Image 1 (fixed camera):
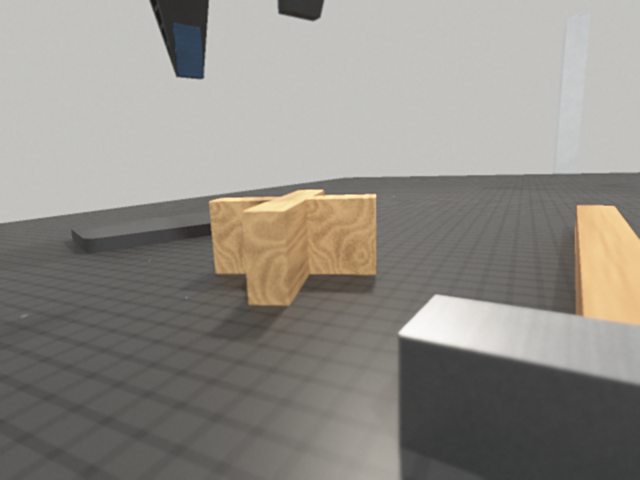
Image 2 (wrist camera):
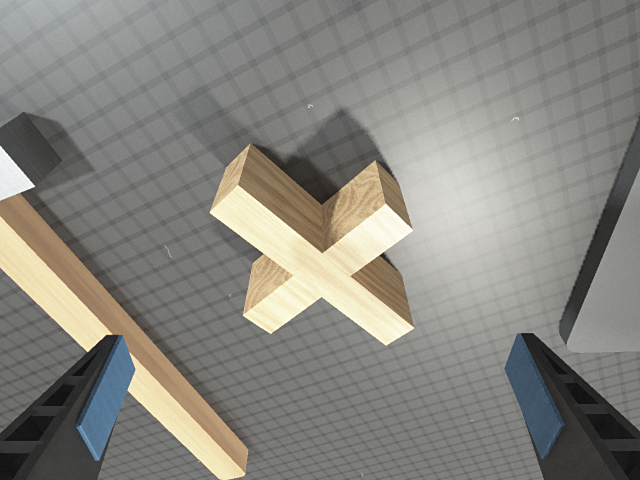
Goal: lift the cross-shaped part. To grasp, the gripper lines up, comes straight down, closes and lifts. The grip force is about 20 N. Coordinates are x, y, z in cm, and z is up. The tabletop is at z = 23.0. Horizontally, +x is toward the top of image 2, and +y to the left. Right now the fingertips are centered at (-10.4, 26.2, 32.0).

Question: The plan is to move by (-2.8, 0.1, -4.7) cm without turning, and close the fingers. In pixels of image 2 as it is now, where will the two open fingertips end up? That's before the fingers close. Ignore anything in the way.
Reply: (191, 301) and (442, 300)

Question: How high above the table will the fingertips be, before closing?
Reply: 4.3 cm

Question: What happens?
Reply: The fingers miss it, and close on air.
